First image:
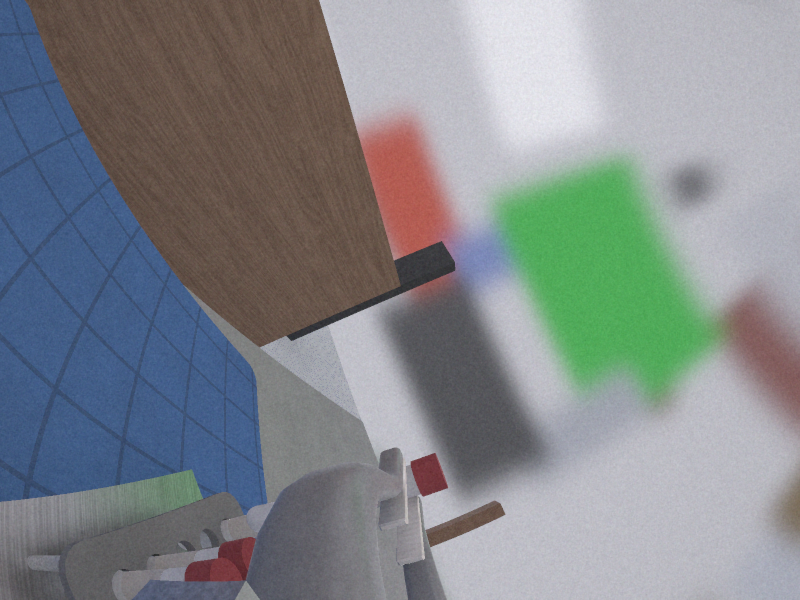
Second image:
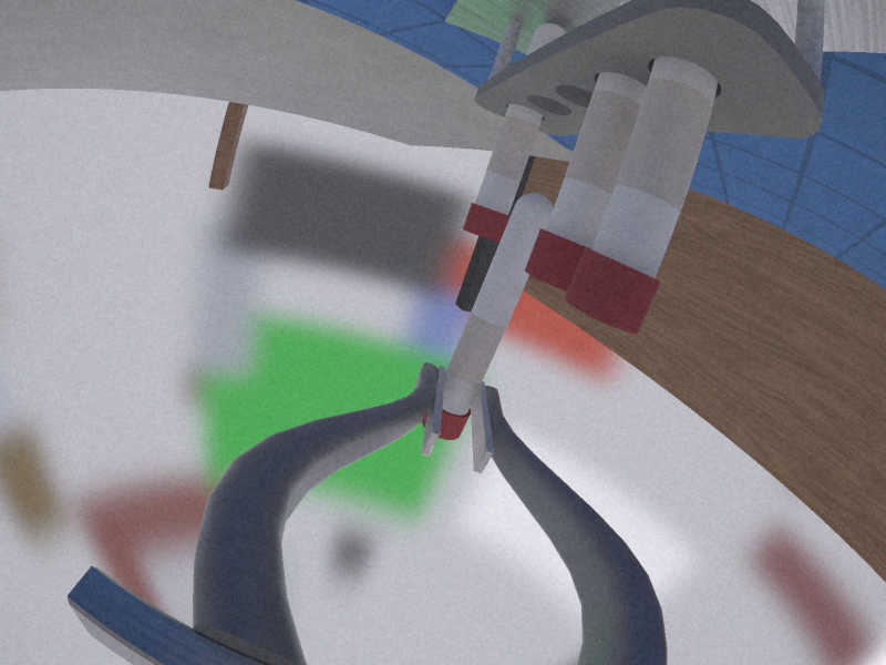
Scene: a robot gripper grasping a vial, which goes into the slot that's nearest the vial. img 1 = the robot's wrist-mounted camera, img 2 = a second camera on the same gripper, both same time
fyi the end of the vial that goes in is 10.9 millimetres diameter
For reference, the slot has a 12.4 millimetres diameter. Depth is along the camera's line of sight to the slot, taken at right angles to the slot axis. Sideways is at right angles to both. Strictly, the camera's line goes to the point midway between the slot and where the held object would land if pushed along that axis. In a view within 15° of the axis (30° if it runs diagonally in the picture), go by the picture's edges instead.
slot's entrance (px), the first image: [210, 542]
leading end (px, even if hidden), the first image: [249, 521]
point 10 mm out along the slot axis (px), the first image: [228, 539]
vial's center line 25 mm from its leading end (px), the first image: [306, 510]
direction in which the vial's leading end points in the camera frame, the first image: [-0.94, 0.35, 0.00]
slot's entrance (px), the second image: [549, 105]
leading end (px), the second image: [541, 194]
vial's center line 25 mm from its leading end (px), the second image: [506, 278]
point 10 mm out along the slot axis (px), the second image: [538, 137]
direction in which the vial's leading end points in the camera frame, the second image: [0.35, -0.88, -0.32]
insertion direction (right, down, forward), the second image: [0.30, -0.88, -0.36]
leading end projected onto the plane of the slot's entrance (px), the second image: [569, 113]
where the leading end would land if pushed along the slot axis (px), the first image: [202, 531]

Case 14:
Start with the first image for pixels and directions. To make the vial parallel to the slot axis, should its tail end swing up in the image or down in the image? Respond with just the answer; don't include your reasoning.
up

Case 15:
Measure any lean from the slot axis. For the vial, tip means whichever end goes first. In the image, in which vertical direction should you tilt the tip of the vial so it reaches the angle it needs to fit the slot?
Down

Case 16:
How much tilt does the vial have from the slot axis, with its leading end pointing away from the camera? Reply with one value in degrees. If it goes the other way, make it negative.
1

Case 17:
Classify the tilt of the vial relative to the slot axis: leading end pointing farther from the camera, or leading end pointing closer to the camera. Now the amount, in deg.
1° farther

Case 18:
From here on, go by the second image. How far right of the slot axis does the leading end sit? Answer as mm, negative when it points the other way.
5.7

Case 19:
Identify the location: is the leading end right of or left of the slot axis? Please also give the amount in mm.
5.7 mm right
